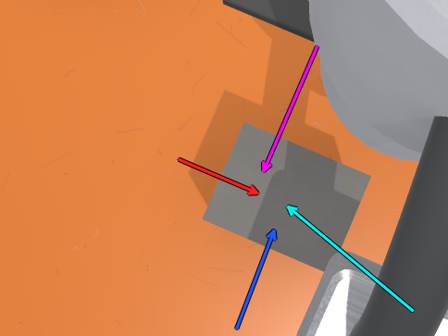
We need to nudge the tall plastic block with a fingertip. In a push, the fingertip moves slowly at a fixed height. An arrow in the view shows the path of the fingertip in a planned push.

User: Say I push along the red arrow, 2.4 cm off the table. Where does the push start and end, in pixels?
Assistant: From (179, 159) to (257, 192)

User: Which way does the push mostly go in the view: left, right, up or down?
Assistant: right

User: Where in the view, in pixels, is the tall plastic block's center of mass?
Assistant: (285, 202)

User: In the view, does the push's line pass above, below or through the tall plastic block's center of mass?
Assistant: Through it

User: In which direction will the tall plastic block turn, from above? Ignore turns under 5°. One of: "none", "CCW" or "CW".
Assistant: none
